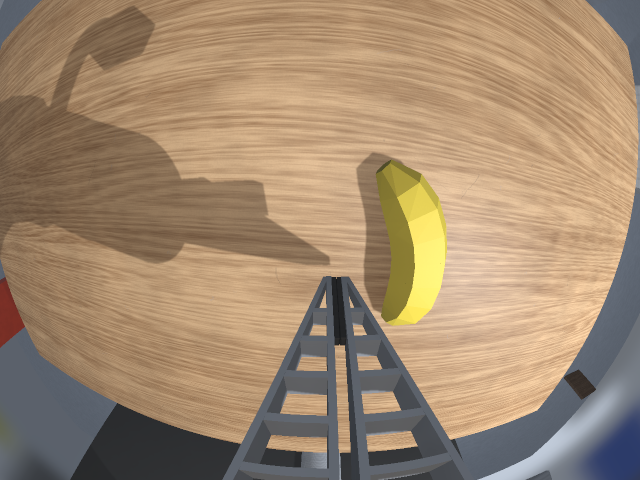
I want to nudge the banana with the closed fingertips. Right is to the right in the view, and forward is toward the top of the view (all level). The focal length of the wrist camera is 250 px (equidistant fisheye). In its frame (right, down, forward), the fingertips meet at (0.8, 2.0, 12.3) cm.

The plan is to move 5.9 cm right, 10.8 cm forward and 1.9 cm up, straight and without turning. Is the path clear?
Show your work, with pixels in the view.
Path of the gripper's tip: (335, 280) to (477, 58)
Height above the table: 1.2 cm to 3.1 cm
After 3.9 cm, a finger hits the banana at (394, 211).
Answer: No
